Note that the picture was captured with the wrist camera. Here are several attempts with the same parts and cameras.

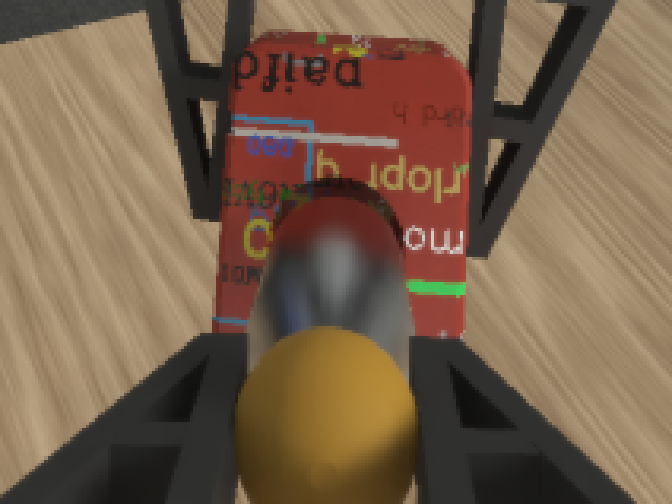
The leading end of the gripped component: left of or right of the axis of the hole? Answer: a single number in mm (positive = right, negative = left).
0.0
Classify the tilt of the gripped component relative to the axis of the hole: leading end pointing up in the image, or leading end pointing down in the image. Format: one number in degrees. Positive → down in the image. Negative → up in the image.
0
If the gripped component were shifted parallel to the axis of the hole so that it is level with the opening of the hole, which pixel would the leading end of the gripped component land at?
(335, 251)

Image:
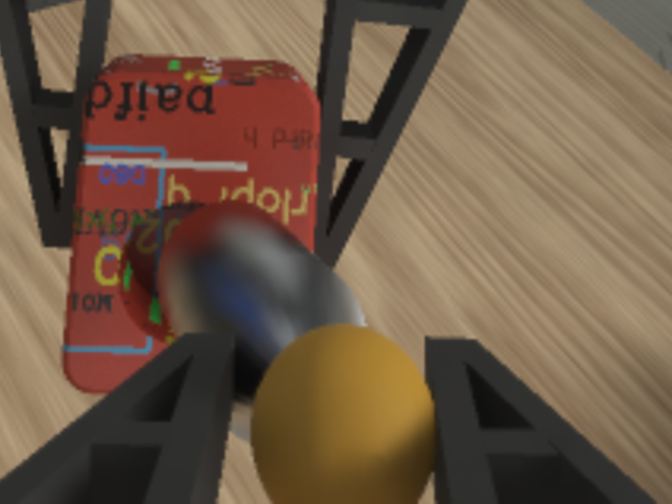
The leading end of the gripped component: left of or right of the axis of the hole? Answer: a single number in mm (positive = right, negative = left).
5.6
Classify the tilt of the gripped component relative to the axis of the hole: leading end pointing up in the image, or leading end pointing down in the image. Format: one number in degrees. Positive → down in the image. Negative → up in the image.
0
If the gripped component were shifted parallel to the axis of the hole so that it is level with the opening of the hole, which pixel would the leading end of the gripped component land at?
(223, 243)

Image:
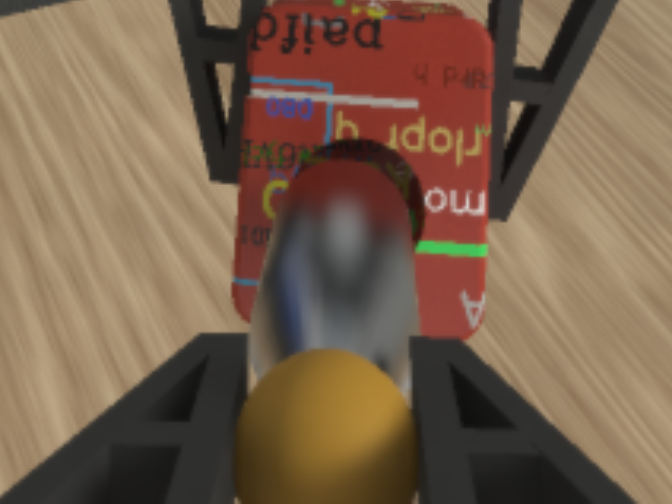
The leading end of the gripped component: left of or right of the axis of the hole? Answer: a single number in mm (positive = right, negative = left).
-1.9
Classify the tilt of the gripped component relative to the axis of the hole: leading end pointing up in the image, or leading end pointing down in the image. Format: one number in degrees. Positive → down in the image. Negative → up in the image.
-7
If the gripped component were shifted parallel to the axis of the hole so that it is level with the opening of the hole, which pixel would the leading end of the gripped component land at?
(342, 215)

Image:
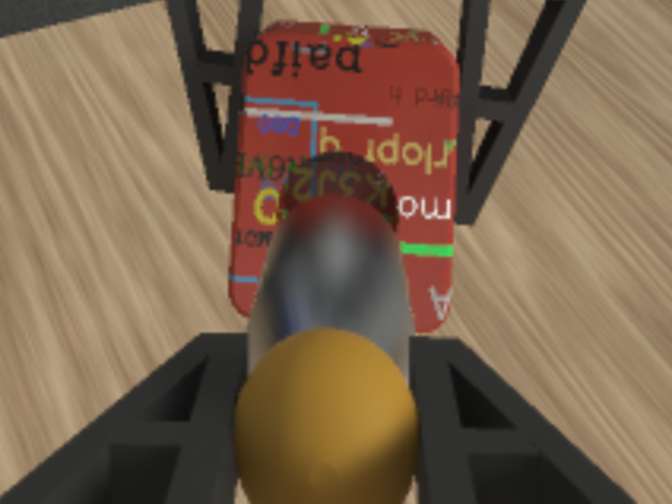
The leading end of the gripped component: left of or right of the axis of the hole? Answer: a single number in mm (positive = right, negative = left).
0.0
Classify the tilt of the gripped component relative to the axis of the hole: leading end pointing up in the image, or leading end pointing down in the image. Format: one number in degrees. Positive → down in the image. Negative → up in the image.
0
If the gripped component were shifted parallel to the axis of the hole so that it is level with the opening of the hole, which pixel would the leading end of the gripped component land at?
(337, 215)

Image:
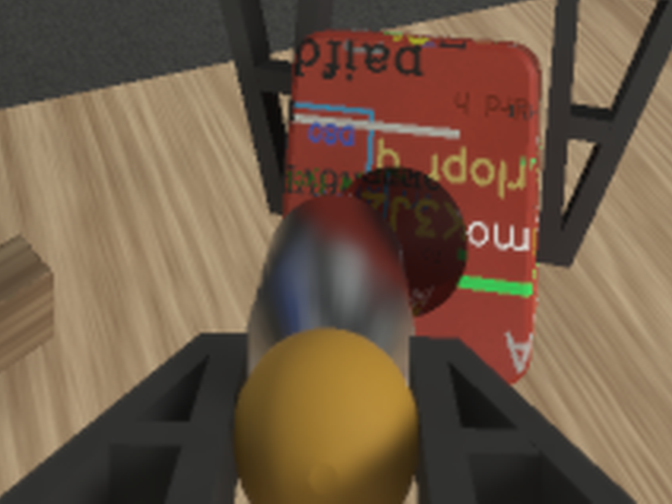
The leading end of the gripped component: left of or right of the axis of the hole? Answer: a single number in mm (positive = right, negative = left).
-7.8
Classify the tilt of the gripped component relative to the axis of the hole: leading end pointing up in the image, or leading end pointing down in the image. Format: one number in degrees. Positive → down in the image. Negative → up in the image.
-4
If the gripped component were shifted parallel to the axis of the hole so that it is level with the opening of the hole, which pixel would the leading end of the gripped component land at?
(343, 257)
